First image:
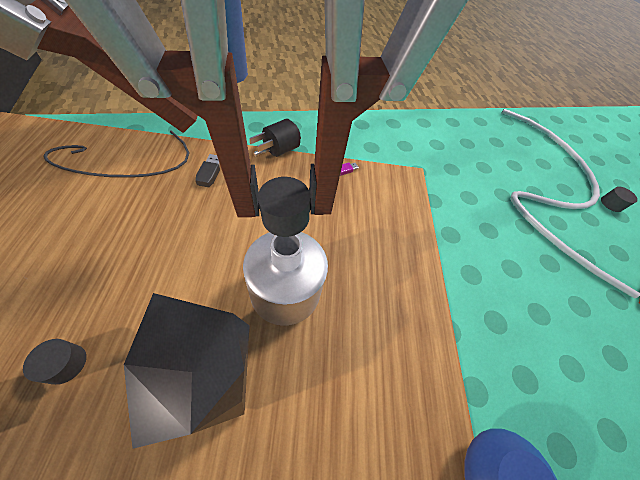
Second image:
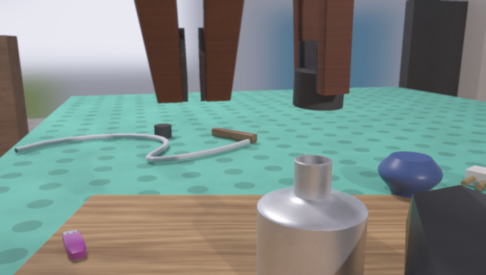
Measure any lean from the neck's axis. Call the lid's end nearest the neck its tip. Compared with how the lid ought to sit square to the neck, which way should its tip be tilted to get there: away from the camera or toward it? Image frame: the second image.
Toward it
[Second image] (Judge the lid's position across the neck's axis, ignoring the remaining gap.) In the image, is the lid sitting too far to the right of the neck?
Yes
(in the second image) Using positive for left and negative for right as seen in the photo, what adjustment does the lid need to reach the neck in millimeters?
+1 mm
